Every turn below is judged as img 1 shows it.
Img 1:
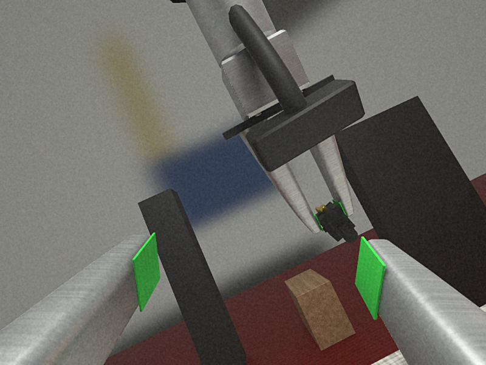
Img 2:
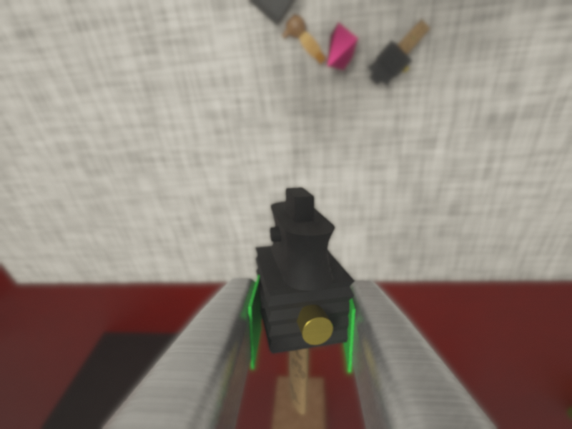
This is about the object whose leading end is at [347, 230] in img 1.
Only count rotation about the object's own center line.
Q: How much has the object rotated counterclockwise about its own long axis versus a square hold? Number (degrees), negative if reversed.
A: 15
